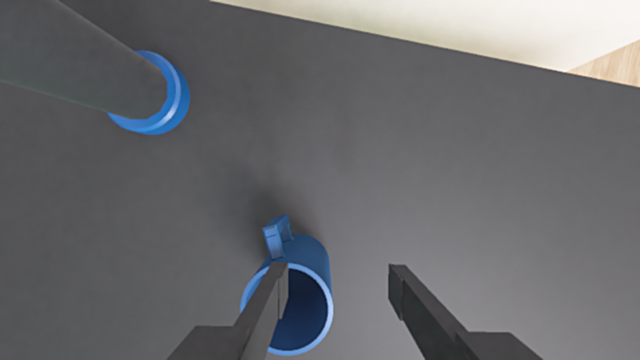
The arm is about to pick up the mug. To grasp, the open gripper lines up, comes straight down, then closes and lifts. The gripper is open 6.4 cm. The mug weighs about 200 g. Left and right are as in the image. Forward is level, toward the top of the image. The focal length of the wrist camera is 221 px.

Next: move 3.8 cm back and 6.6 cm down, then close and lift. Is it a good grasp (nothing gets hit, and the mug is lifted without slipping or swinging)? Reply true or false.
true
